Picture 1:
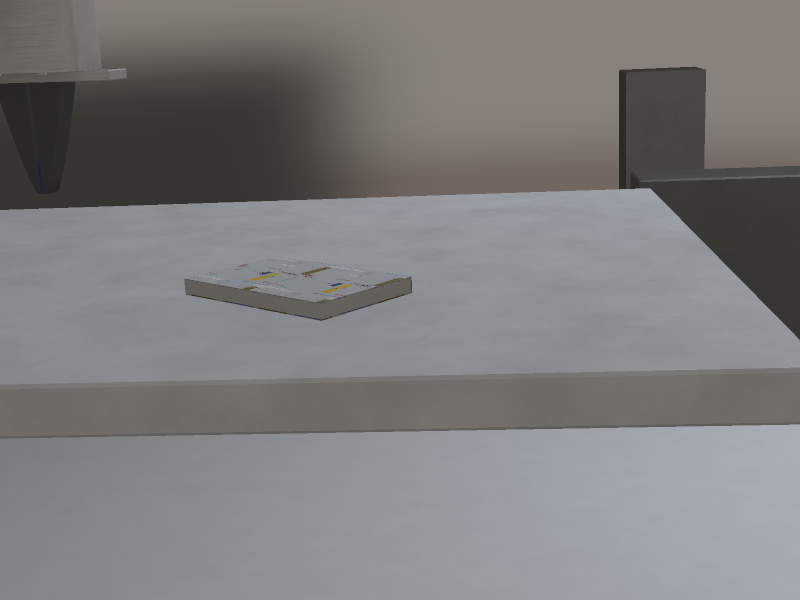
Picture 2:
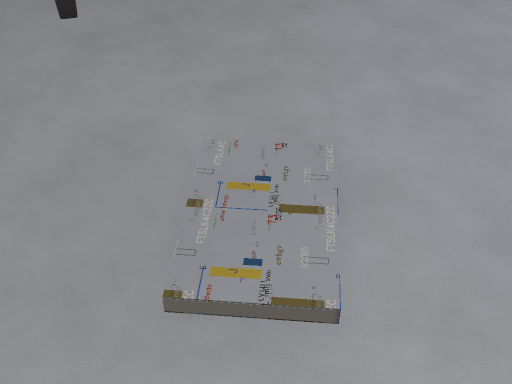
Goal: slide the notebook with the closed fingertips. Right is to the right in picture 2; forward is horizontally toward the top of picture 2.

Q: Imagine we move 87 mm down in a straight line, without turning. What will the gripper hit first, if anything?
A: The table
